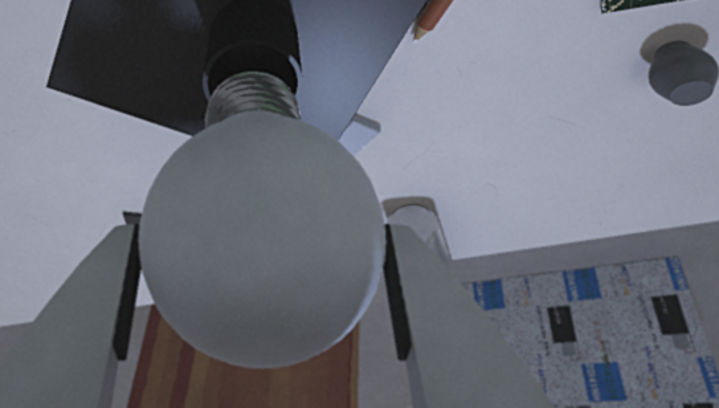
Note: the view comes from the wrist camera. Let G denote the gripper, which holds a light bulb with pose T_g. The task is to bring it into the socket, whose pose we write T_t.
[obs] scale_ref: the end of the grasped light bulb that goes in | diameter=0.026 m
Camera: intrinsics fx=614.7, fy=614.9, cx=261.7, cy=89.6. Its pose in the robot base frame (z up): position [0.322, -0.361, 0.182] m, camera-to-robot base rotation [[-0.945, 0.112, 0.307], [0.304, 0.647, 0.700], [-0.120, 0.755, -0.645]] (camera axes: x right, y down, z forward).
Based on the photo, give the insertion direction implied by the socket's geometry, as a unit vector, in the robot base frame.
[0.20, 0.23, -0.95]
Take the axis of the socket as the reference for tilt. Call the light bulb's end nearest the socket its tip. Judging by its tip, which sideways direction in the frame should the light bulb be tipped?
Right
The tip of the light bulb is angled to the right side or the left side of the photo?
It is angled to the left side.
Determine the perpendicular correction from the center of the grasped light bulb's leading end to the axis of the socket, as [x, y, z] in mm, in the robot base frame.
[-0.3, -1.3, -0.4]
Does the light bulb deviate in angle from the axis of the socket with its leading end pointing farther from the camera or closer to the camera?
Farther
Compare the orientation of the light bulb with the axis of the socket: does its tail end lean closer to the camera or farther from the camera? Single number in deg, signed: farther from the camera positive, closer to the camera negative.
-10
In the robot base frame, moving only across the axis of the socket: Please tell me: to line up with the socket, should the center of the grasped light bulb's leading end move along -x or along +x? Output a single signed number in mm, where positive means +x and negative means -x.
-0.3
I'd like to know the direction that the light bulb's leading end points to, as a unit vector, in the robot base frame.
[0.28, 0.37, -0.89]
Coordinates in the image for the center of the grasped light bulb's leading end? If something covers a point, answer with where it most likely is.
(252, 112)
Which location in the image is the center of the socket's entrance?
(252, 84)
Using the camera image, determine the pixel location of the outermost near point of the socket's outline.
(253, 44)
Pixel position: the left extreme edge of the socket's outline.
(207, 82)
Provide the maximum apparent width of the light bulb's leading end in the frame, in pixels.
85 px
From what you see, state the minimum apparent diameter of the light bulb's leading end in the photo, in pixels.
76 px
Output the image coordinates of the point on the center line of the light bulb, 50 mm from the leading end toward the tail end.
(260, 219)
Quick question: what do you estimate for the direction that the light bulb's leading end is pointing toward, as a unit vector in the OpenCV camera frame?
[-0.05, -0.40, 0.91]
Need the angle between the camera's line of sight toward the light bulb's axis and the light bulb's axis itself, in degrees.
26°
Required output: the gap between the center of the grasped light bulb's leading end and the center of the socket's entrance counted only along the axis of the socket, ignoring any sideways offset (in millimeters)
12.3 mm
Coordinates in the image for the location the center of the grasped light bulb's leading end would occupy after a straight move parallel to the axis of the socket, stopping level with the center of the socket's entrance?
(253, 87)
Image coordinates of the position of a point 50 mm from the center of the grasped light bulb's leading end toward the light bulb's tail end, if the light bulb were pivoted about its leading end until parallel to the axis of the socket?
(249, 250)
